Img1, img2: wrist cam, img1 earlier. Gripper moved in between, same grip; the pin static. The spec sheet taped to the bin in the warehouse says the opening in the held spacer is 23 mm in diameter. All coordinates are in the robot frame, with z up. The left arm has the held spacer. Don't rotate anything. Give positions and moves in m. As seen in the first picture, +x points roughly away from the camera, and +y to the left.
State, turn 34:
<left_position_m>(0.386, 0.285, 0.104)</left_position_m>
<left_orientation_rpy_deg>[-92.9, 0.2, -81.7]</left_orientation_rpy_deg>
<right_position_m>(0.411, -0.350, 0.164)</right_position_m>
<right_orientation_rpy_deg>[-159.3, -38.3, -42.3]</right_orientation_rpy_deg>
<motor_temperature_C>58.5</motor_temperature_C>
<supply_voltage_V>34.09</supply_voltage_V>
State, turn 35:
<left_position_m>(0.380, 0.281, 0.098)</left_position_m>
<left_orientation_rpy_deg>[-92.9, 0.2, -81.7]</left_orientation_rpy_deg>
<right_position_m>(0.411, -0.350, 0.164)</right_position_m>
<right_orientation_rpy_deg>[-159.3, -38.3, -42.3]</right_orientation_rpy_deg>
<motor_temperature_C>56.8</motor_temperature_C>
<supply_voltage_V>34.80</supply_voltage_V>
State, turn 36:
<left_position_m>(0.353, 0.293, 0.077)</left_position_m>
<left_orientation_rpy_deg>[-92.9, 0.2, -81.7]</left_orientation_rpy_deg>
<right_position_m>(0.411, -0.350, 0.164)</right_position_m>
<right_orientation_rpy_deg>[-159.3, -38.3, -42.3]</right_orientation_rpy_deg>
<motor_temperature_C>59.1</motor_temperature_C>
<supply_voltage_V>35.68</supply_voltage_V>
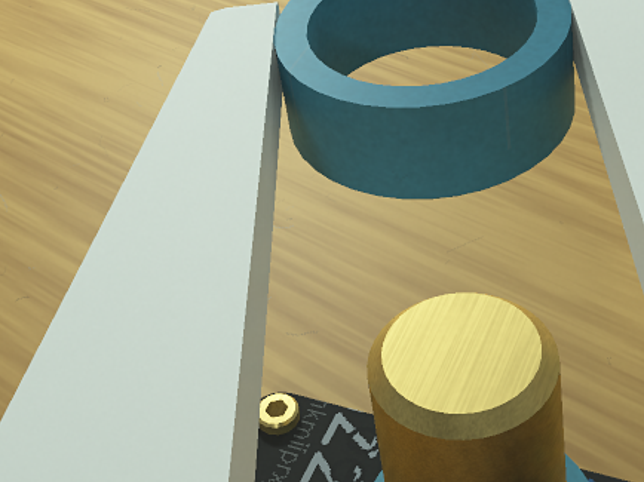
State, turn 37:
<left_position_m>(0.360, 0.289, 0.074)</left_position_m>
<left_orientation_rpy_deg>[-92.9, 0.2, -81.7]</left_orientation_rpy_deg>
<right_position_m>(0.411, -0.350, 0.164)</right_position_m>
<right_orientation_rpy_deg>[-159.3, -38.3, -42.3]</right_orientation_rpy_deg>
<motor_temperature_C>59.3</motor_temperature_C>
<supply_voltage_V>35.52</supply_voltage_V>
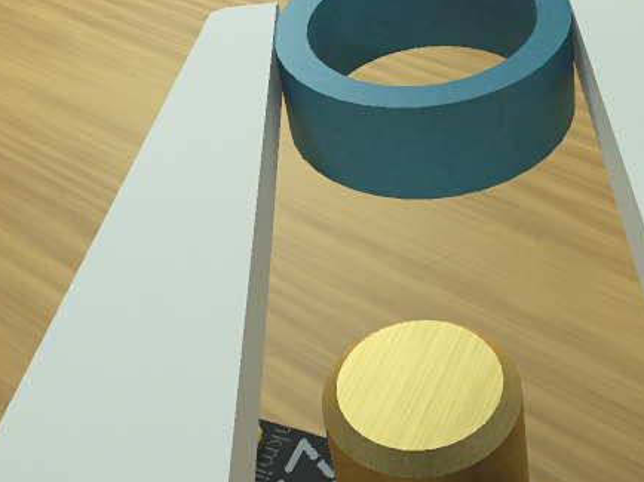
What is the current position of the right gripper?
(0.411, -0.350, 0.164)
